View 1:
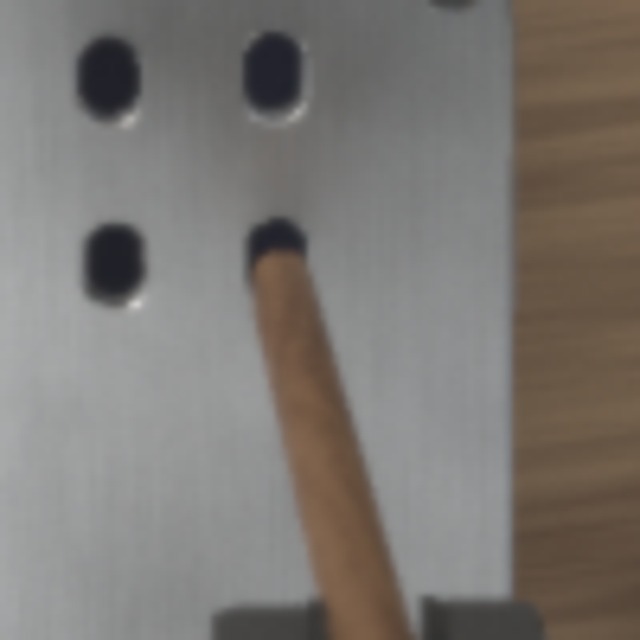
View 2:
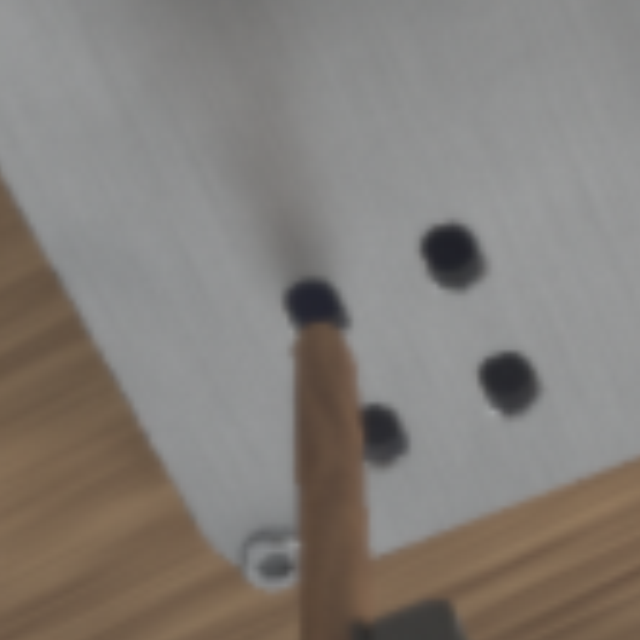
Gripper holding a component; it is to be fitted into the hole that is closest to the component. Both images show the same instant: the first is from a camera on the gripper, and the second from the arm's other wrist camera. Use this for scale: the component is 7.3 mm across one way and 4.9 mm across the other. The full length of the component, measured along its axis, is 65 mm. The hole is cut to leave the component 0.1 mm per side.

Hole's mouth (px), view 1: (277, 262)
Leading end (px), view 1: (281, 290)
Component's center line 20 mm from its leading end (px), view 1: (312, 413)
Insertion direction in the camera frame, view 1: [-0.01, -0.23, 0.97]
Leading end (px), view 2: (324, 355)
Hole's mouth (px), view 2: (315, 313)
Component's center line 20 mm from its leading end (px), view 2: (330, 481)
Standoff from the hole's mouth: 7 mm
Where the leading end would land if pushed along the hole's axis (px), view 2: (315, 313)
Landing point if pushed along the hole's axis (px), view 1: (277, 262)
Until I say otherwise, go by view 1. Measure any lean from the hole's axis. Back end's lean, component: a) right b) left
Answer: a
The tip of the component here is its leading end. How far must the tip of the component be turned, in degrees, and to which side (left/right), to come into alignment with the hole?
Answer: 3 degrees, right
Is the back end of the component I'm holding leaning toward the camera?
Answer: No.
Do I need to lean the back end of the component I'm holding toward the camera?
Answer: Yes.
